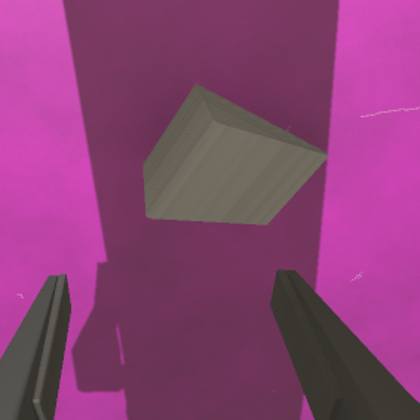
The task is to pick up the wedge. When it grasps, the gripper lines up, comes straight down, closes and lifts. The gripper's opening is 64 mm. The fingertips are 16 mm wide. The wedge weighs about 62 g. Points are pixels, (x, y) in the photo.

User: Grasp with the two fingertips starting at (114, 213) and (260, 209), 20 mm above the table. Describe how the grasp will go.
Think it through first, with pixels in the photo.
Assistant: Way in: clear.
The fingers overlap it by 13 mm from their tips.
They meet a corner or a slope.
That's too steep for friction to hold.
Answer: It slips out of the fingers as they lift.
